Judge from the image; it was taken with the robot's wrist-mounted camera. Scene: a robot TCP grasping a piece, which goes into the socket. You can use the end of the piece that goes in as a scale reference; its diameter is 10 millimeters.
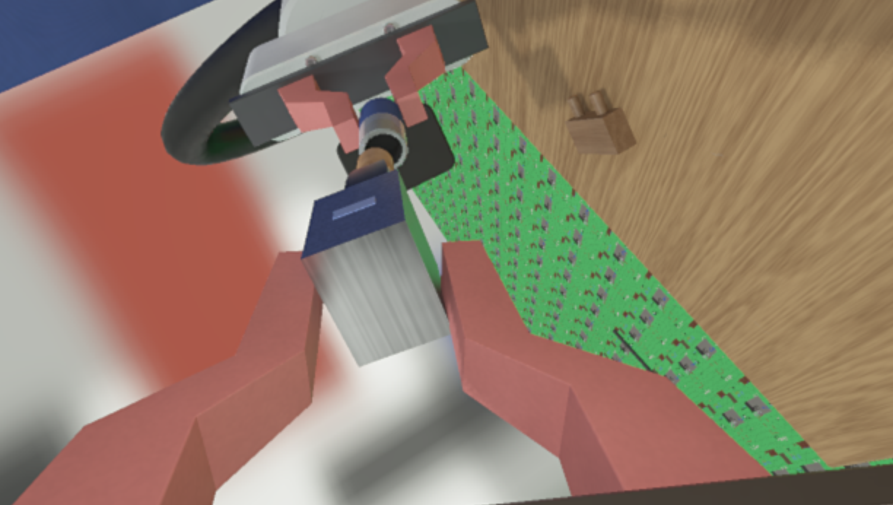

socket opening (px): [383, 151]
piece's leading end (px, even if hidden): [375, 162]
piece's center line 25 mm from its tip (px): [376, 199]
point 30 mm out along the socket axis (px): [387, 208]
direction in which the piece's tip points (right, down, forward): [-0.09, -0.38, 0.92]
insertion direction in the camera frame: [-0.10, -0.52, 0.85]

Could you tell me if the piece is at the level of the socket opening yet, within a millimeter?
no
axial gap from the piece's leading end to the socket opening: 7.9 mm
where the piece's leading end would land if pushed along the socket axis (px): [374, 149]
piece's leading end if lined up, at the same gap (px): [384, 164]
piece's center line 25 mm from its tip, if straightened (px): [377, 213]

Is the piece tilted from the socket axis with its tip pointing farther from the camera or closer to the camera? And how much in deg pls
9 degrees farther

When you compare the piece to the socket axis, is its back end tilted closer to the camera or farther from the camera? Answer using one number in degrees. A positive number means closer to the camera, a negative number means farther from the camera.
9
